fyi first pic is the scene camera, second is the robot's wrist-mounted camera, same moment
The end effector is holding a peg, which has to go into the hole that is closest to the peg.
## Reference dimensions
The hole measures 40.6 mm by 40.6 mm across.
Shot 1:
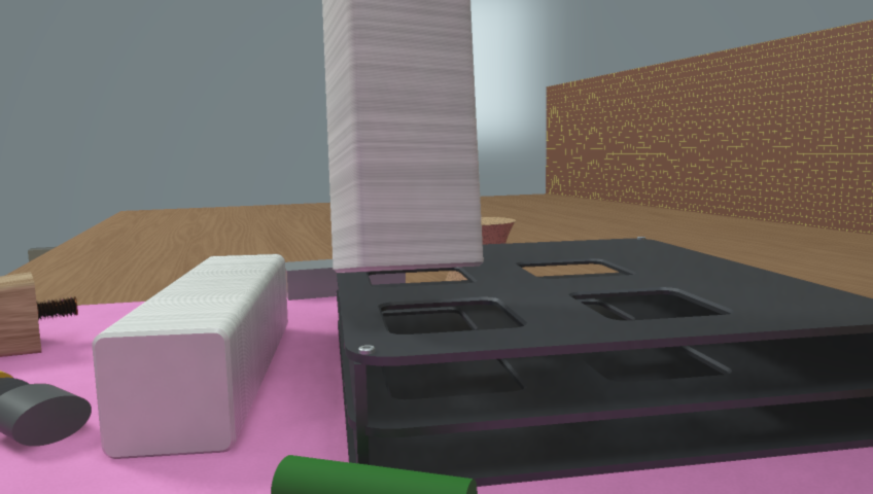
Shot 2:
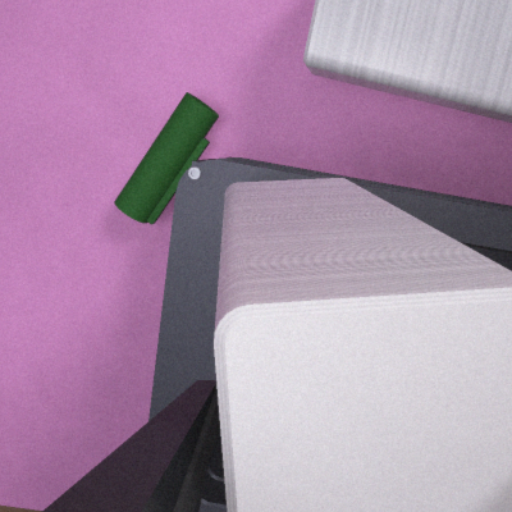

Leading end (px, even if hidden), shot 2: (291, 243)
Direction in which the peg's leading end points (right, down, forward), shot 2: [-0.14, -0.26, 0.96]
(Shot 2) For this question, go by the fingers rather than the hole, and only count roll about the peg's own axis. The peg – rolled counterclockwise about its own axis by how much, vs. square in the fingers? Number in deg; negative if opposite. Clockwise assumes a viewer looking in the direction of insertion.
0
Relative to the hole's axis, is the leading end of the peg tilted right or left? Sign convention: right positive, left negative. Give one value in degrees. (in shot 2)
-10
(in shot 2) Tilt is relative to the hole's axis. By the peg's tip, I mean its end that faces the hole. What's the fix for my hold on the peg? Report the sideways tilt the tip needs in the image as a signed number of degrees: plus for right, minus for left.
10°
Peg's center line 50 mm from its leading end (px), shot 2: (309, 279)
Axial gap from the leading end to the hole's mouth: 15 mm
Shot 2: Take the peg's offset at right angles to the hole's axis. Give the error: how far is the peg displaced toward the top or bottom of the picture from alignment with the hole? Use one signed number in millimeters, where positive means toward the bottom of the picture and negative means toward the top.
-13 mm
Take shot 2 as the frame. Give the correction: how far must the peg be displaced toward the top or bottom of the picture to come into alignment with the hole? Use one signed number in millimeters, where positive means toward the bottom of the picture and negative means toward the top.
+13 mm
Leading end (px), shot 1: (405, 269)
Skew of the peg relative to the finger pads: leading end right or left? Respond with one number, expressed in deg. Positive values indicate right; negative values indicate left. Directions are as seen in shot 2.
-10
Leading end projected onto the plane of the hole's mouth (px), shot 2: (296, 237)
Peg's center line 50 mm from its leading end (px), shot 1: (398, 111)
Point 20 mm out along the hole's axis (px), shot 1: (447, 251)
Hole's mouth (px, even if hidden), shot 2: (289, 276)
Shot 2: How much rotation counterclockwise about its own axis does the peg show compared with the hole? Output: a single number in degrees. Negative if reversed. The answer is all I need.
12
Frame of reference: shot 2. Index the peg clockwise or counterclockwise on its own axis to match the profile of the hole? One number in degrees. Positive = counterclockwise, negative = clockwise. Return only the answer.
-12
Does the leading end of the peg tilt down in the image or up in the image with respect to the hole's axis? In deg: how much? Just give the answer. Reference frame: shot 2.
Up, 2 degrees
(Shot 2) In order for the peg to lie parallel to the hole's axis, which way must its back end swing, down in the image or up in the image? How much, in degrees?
Up, 2 degrees
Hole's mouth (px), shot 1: (448, 313)
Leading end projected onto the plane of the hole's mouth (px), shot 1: (406, 316)
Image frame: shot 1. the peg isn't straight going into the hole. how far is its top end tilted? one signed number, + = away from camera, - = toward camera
+10°
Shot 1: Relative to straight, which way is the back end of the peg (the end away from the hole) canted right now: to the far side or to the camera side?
Far side
